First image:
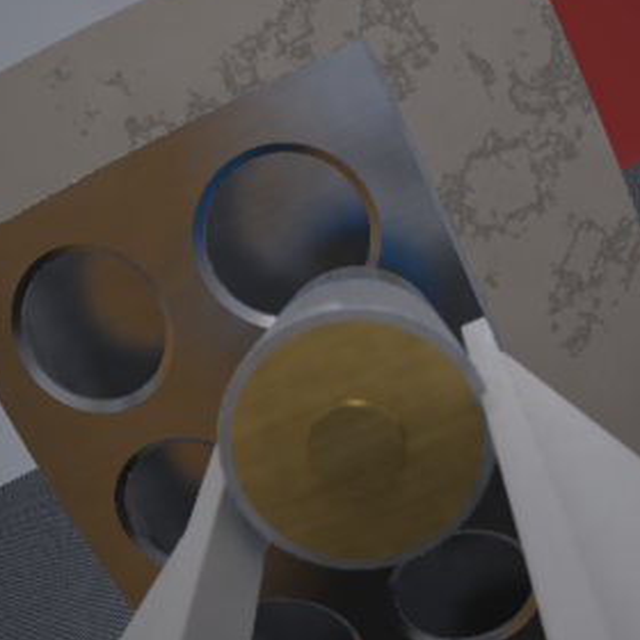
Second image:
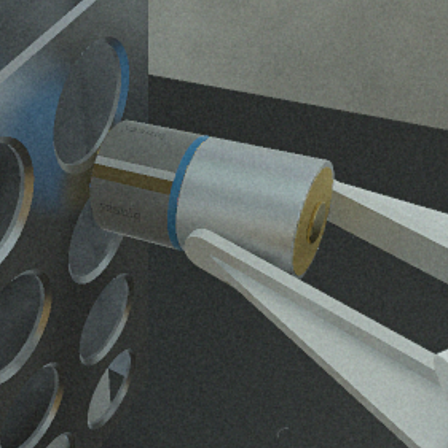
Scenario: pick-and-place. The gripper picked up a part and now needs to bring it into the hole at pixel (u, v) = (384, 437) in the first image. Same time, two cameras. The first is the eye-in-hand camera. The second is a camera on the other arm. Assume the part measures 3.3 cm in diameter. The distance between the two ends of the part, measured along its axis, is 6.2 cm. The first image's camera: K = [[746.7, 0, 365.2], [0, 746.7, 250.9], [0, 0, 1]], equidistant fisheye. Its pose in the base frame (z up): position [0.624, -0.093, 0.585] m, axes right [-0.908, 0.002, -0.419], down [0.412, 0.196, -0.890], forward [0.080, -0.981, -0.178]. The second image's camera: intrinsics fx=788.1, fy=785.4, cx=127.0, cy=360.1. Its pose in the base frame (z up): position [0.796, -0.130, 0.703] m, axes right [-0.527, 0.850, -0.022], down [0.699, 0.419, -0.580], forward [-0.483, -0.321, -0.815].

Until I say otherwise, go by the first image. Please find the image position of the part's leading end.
(359, 349)

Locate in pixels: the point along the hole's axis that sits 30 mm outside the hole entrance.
(388, 510)

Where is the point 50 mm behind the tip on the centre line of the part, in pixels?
(357, 420)

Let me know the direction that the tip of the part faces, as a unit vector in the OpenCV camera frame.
[0.00, -0.05, 1.00]

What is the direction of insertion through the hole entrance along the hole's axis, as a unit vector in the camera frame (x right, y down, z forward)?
[0.00, -0.20, 0.98]

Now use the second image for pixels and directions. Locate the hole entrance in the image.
(101, 230)

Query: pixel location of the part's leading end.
(117, 176)

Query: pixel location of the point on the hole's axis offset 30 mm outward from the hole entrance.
(182, 265)

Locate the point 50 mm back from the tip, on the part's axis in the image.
(275, 213)

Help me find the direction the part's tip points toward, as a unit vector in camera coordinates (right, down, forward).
[-0.87, -0.30, 0.39]

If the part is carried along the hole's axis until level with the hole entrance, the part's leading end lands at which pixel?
(105, 171)

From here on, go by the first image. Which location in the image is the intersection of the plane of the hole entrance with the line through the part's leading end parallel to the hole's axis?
(359, 342)

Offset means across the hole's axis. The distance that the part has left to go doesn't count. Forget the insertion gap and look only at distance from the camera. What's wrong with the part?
Too close to the camera.

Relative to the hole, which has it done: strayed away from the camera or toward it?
toward

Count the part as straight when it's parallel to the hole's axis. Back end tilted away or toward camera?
toward

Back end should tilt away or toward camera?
away

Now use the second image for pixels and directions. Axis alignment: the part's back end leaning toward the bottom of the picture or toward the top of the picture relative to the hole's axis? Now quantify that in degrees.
up, 8°
